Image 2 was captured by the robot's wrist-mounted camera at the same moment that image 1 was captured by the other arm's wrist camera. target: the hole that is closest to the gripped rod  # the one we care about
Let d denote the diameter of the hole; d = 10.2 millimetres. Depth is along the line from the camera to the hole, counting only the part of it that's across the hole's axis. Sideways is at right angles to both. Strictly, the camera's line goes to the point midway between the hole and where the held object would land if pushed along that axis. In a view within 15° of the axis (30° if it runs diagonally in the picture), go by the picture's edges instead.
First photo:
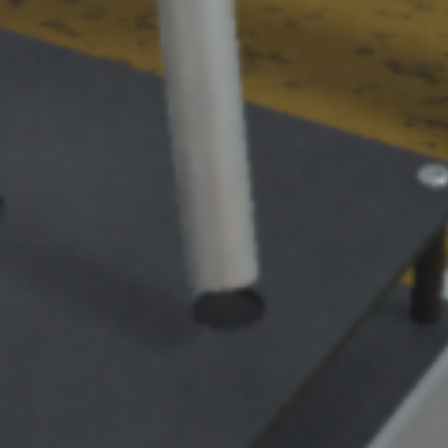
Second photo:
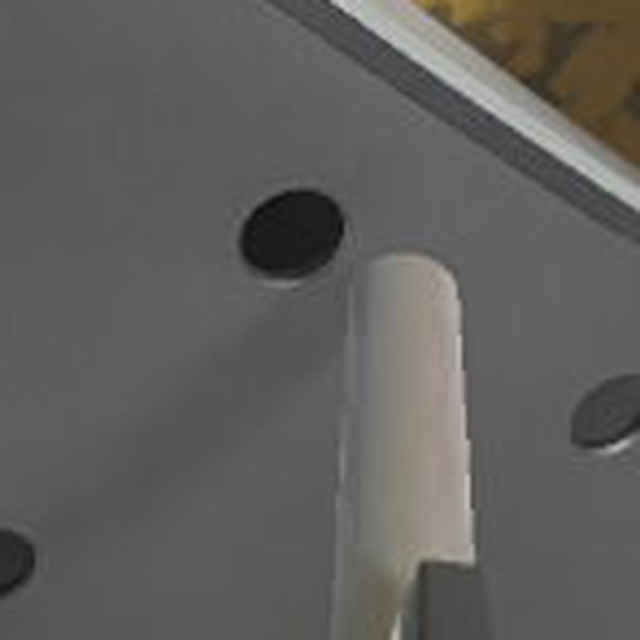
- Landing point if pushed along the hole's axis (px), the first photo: (225, 335)
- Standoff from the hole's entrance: 11 mm
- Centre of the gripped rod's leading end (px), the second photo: (403, 297)
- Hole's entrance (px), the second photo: (294, 239)
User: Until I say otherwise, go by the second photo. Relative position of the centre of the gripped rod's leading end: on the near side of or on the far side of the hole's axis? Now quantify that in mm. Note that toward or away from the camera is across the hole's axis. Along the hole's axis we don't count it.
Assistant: 4 mm to the far side
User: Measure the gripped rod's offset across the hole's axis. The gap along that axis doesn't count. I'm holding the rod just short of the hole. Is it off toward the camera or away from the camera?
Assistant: It's off away from the camera.
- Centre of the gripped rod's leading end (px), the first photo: (222, 278)
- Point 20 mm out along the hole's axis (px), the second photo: (370, 352)
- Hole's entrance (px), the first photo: (227, 304)
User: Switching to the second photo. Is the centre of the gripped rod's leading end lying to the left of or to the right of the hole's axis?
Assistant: Right
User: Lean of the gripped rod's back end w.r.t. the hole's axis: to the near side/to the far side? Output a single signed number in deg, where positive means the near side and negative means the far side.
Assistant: 11
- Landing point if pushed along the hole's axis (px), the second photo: (360, 240)
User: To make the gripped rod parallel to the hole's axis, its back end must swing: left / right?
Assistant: Right
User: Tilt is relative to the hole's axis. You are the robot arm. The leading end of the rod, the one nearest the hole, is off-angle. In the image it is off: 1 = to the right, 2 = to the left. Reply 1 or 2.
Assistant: 1
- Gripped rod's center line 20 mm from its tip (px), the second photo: (404, 429)
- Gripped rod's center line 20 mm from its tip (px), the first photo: (208, 139)
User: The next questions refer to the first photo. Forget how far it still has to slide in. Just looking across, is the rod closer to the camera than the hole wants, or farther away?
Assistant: closer
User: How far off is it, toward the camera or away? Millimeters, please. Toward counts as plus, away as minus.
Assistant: +7 mm
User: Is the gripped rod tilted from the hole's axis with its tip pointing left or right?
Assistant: Right
